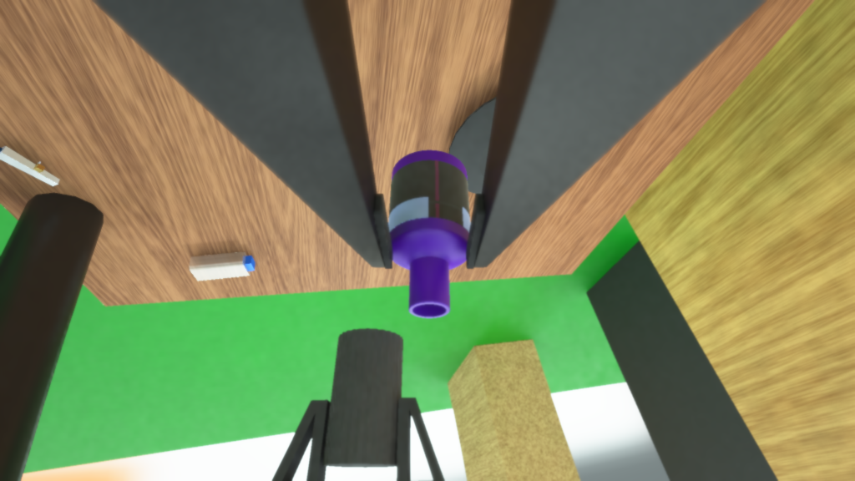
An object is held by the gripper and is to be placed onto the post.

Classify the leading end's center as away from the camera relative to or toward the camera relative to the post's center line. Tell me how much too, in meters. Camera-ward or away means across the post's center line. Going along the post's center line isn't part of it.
0.0115 m away
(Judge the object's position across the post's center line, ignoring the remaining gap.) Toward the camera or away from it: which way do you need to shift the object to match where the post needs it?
Toward
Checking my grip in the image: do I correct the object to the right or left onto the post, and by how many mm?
Right, 14.9 mm
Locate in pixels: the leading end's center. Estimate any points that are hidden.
(371, 339)
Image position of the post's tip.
(429, 310)
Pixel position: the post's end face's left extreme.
(408, 310)
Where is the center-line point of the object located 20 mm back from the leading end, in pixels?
(364, 419)
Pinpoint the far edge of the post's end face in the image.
(427, 318)
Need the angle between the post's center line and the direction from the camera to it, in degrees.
68
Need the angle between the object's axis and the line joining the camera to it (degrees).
72
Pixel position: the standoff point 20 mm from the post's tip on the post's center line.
(429, 393)
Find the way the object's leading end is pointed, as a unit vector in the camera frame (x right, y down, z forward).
[0.00, -0.85, 0.53]
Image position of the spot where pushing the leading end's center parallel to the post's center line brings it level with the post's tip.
(372, 324)
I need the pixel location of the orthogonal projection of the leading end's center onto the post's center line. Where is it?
(429, 326)
